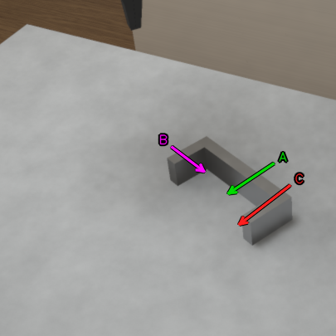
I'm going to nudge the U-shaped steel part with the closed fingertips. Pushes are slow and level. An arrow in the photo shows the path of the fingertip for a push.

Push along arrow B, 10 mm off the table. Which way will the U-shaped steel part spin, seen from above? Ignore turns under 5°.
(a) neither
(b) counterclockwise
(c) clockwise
a
